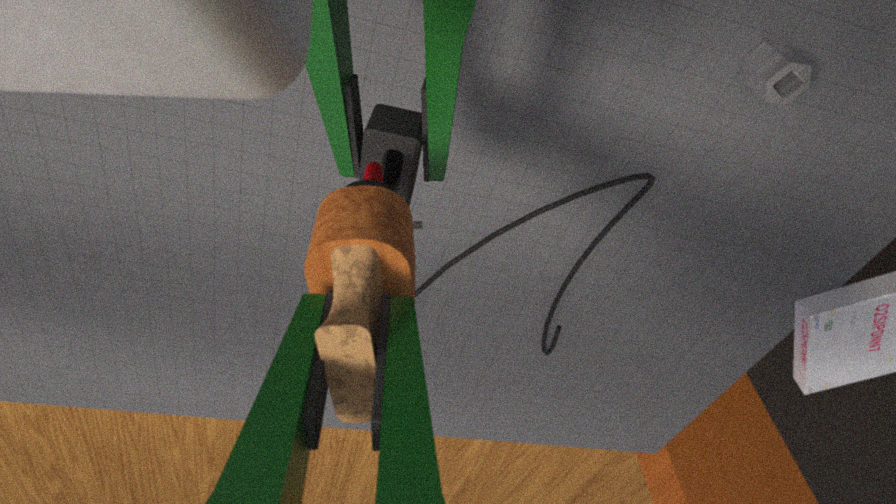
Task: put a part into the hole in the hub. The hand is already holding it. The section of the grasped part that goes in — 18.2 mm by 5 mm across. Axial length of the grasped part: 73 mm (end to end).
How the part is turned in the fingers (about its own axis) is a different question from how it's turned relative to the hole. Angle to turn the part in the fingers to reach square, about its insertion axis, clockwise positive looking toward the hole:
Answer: +5°
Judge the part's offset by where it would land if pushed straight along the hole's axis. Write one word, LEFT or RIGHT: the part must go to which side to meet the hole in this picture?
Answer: RIGHT
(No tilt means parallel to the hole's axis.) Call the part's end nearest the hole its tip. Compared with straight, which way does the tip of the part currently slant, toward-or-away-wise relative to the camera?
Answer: Away from the camera
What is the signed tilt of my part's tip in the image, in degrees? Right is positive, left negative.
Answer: -6°
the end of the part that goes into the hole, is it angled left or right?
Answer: left
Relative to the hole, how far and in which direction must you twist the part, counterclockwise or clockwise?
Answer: Twist it 12° clockwise.
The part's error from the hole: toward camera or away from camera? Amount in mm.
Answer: Toward camera, 3 mm.
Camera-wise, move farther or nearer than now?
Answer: Farther
